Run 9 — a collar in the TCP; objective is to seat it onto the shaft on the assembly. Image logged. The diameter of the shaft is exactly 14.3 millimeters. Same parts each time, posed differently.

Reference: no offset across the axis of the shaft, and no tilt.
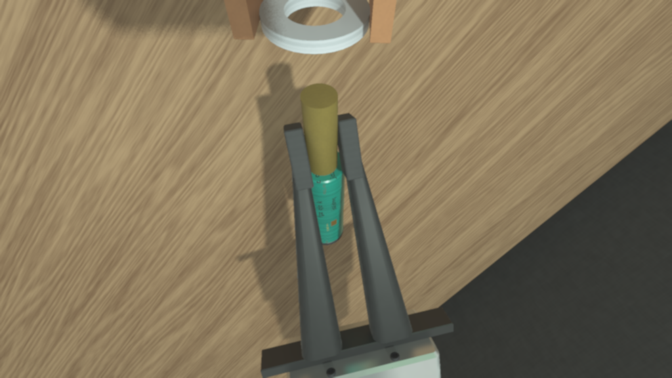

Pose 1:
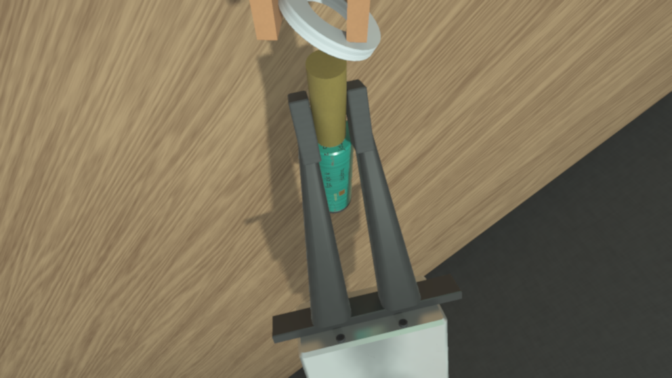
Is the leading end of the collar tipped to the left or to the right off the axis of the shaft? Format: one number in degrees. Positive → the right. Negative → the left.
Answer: -30

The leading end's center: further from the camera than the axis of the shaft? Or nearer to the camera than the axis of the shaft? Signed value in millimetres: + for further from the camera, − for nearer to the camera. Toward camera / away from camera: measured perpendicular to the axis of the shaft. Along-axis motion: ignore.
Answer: 2.6
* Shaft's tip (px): (326, 63)
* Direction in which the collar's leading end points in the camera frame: [-0.47, 0.51, 0.72]

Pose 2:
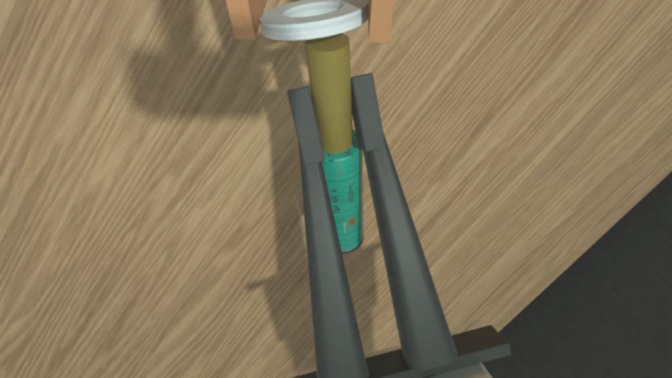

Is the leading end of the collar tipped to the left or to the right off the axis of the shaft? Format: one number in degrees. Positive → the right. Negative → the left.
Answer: 3

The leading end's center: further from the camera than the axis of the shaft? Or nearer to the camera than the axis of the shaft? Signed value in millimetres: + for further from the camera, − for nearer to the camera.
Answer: 2.0
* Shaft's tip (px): (326, 41)
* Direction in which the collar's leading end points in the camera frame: [0.13, 0.78, 0.61]

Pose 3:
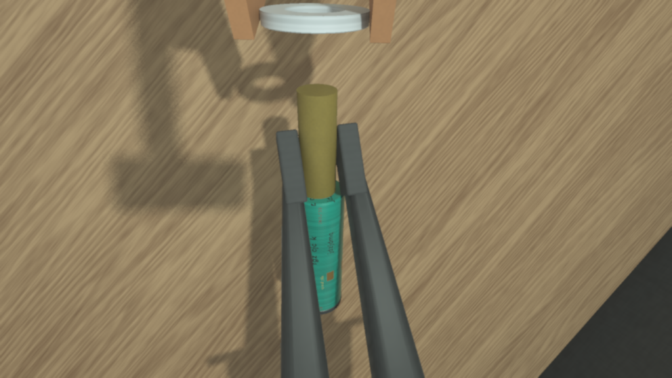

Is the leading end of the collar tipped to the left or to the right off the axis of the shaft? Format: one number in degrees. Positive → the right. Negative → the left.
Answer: 0

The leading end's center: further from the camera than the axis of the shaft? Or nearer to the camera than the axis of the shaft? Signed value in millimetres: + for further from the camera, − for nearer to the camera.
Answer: -1.7
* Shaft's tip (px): (317, 89)
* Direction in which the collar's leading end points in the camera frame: [-0.02, 0.84, 0.54]

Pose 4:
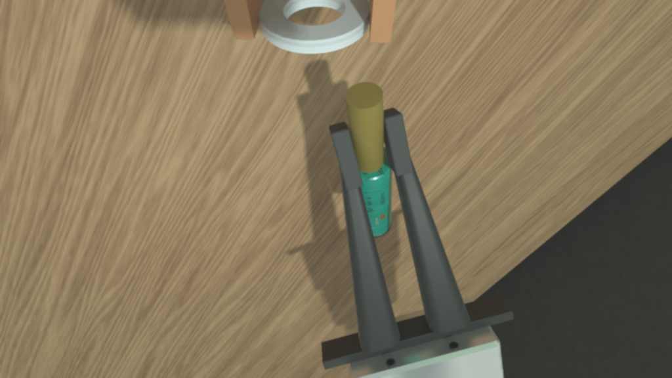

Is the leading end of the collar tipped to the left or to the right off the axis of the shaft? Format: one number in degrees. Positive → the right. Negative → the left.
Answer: -5

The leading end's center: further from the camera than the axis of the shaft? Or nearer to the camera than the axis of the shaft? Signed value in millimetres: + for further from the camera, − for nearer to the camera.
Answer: 3.1
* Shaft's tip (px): (364, 95)
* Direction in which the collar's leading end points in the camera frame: [0.04, 0.57, 0.82]

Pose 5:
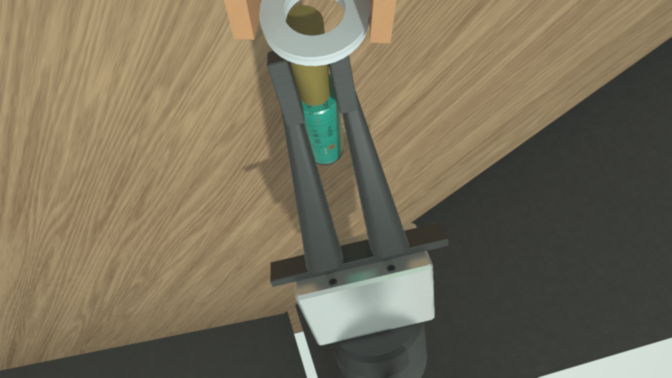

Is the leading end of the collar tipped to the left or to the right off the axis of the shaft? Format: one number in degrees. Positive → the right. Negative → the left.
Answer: 1

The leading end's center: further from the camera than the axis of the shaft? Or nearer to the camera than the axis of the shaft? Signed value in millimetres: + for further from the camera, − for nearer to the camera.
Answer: -3.5
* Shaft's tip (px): (301, 23)
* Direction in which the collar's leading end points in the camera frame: [0.05, 0.28, 0.96]

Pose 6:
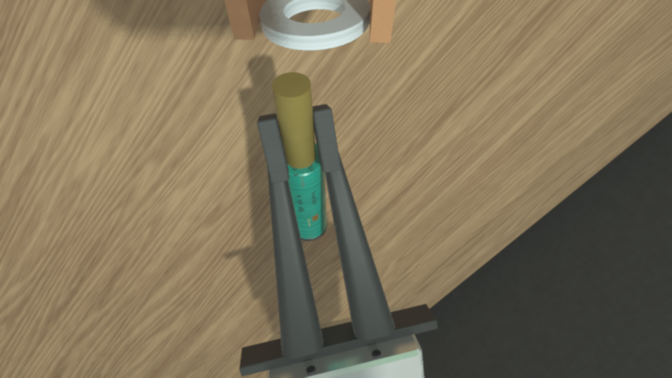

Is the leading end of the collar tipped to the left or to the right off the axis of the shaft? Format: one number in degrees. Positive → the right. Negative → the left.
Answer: 2

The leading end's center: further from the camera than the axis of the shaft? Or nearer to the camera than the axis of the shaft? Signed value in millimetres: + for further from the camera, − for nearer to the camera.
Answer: -1.5
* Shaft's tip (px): (291, 84)
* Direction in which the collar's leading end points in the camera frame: [0.05, 0.63, 0.77]
